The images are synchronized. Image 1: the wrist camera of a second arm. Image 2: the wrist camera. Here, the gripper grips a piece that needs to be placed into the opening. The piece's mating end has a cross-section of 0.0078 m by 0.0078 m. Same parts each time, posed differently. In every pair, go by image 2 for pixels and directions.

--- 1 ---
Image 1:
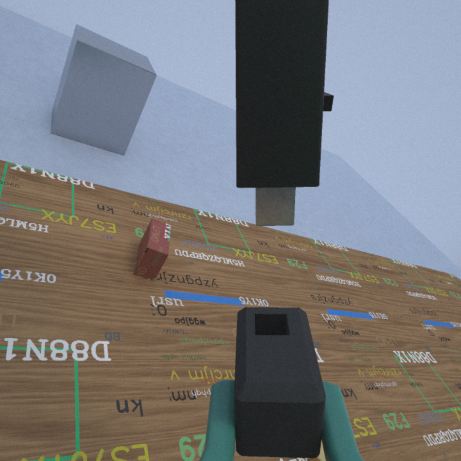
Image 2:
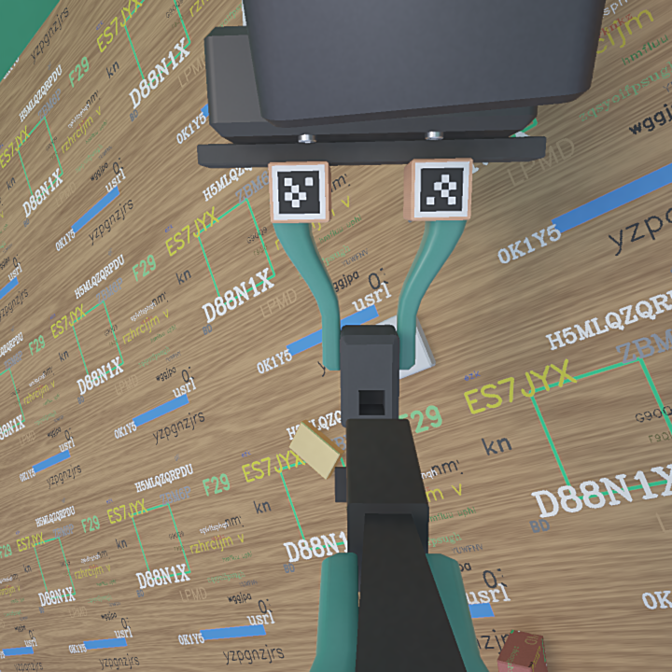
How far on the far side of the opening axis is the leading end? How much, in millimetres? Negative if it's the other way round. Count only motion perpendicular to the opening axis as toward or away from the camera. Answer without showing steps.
0.0
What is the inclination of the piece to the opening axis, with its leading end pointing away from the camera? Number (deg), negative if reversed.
0
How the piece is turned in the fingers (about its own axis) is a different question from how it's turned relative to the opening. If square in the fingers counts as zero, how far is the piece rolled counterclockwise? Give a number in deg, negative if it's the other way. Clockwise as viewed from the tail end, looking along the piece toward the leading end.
0
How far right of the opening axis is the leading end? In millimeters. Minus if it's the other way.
0.0
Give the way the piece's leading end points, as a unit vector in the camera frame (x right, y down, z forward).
[0.04, -0.21, 0.98]
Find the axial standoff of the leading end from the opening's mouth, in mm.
27.9 mm

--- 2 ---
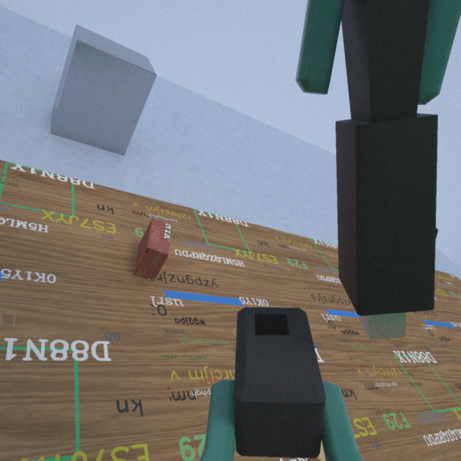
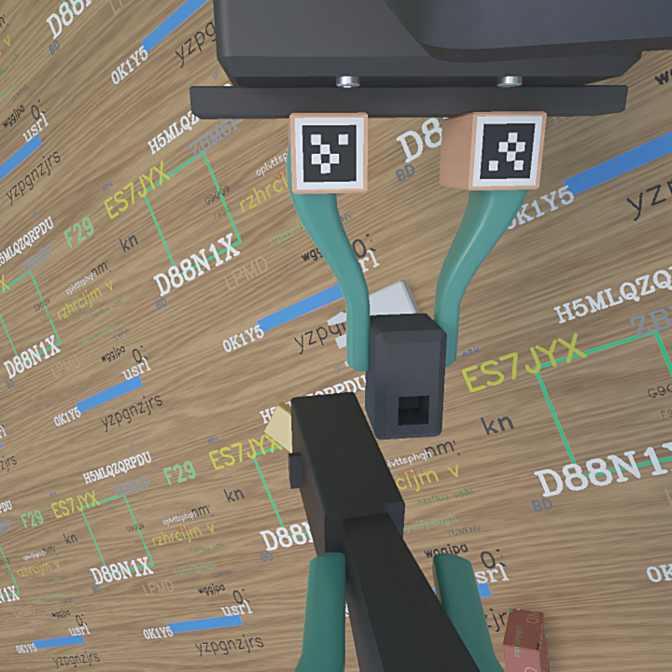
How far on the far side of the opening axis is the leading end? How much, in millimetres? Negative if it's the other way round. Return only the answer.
-10.6
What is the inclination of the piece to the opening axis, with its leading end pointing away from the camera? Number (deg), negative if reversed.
-7
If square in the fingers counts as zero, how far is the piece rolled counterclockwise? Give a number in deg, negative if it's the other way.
-1
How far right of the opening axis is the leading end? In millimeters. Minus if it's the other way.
-23.2
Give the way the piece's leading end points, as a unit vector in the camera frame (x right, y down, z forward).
[-0.20, -0.38, 0.90]
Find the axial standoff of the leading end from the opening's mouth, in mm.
0.9 mm
